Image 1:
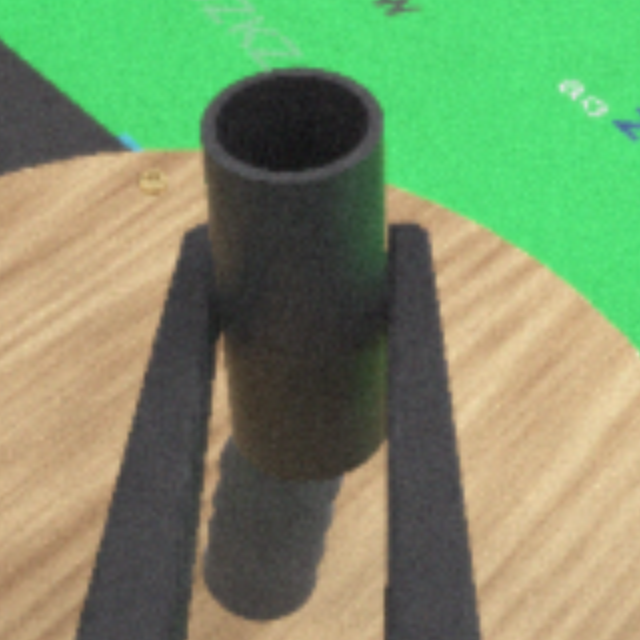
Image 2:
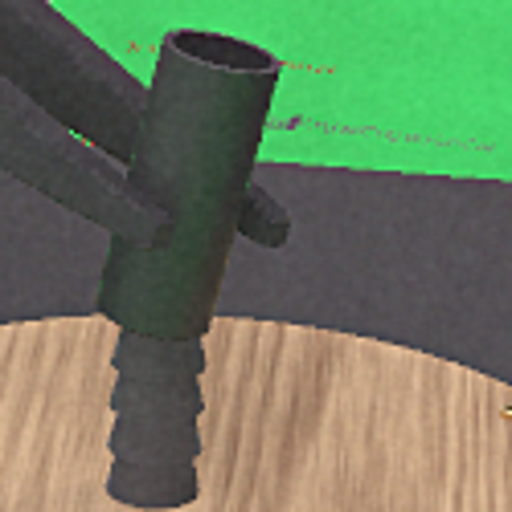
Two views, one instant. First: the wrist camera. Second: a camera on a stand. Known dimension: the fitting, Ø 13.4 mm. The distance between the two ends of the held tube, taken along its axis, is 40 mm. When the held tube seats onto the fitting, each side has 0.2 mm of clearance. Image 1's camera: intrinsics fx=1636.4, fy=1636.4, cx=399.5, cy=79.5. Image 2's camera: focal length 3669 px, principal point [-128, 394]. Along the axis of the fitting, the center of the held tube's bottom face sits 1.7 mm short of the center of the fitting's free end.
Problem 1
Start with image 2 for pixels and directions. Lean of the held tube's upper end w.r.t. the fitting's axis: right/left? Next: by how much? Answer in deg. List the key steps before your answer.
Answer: Leading end at [151, 316]
30 mm back along its center line: [204, 116]
If it were straight, that would be at [161, 113]
The difference has a component of 43.3 px right
At about 7.43 px/mm, that's 43.3 / 7.43 = 5.8 mm
Its upper end leans asin(5.8 / 30) = 11° that way, so its leading end points left
Answer: 11 degrees right
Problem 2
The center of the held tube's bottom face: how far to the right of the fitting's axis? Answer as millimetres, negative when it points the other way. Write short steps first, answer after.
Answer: Leading end at [151, 316], fitting at [160, 322]
Gap along the axis ≈ 1.7 mm
Pushed straight on, it lands at [151, 327]
Its miss has a component of 9.1 px left
Scale that way ≈ 7.23 px/mm
Offset = 9.1 / 7.23 = 1.3 mm
Answer: -1.3
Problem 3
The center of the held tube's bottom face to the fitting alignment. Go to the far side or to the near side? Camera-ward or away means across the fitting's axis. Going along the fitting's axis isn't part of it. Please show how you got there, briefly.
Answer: Image 2: leading end at [151, 316], fitting at [160, 322]
Image 1: leading end at [310, 420], fitting at [288, 434]
Let g be the gap along the axis, d the offset away from image 2's camera, and s the offset to the right in image 2
s ≈ -1.3 mm
In image 2 it looks 0.9 mm out along the axis: 0.92 g + 0.4 d = 0.9
In image 1 it looks 1.8 mm out along the axis: 0.58 g - 0.71 d + 0.39 s = 1.8
Solving: g = 1.8 mm, d = -1.8 mm
Answer: far side
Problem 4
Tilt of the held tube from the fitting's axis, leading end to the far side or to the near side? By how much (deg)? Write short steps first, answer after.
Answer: If it were straight, the held tube would be seen about 67° from end-on
It's seen about 69° from end-on
Its upper end leans 69 - 67 = 2° to the far side, so its leading end points to the near side
Answer: 2 degrees to the near side
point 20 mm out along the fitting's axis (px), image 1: [314, 311]
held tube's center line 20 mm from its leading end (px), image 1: [302, 281]
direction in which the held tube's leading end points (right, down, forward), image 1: [0.01, 0.80, 0.61]
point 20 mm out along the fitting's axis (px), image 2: [167, 189]
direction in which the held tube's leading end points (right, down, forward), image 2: [-0.21, 0.90, 0.39]
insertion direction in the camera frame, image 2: [-0.01, 0.91, 0.42]
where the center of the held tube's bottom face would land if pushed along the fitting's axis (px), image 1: [308, 430]
